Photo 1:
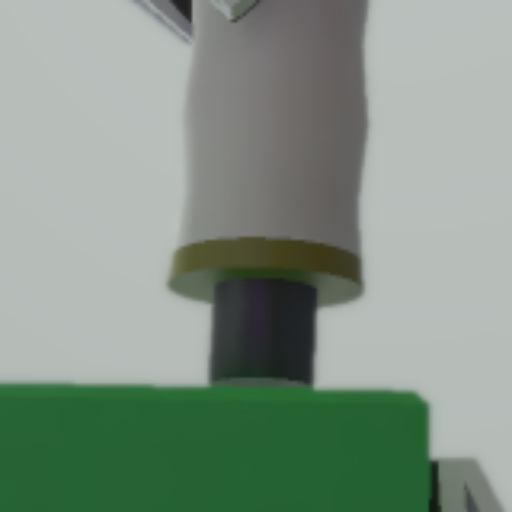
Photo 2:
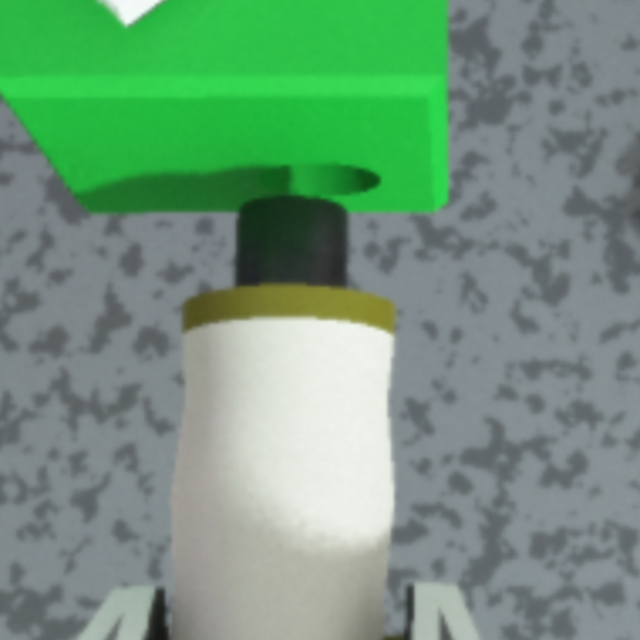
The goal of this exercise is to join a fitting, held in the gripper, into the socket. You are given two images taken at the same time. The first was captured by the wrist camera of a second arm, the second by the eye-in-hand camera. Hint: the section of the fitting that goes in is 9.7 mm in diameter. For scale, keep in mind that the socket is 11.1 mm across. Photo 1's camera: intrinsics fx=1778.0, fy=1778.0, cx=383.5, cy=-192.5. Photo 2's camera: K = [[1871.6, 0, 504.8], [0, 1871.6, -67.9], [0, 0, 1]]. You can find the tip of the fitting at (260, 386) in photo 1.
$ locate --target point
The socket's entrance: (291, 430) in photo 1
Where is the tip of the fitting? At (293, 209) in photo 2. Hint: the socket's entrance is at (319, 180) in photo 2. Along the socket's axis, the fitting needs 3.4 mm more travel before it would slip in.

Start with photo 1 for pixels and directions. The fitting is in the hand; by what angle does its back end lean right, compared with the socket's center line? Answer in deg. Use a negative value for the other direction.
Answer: 0.0

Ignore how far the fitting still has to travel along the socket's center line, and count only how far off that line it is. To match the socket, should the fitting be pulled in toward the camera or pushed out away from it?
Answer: Pushed out
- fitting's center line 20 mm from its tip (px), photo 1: (272, 168)
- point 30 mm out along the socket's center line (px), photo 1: (305, 108)
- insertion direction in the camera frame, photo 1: [-0.02, 0.89, -0.46]
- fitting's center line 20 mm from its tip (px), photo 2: (285, 445)
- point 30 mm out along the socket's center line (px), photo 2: (309, 531)
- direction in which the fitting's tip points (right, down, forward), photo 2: [-0.01, -0.92, 0.39]
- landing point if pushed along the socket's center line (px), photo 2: (294, 171)
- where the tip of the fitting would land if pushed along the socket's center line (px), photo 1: (258, 426)
